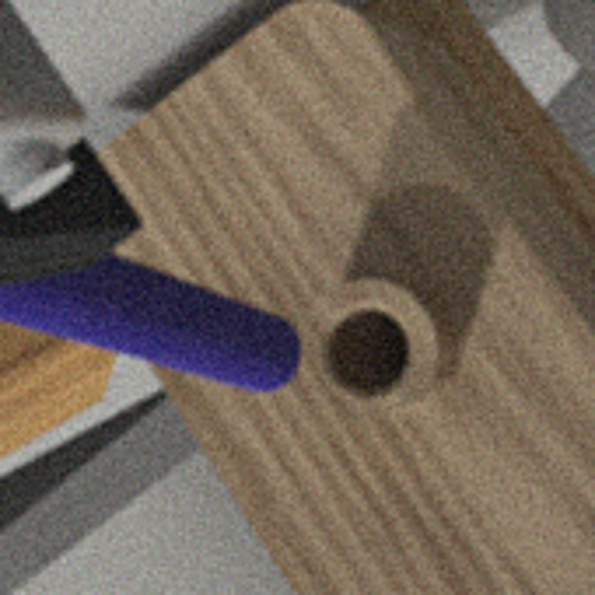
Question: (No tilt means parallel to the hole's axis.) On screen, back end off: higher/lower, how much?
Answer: Higher, 9.0°
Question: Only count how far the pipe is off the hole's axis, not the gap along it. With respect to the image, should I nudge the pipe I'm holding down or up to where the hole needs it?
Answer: down
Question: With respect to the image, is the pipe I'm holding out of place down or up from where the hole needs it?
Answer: up
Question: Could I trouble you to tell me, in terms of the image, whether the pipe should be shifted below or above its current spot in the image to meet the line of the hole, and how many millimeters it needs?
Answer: Below, 1 mm
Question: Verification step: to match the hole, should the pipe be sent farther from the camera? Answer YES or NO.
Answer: NO
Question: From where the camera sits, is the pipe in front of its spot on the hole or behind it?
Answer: behind
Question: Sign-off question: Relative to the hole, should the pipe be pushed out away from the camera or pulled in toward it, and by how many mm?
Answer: In toward the camera, 4 mm
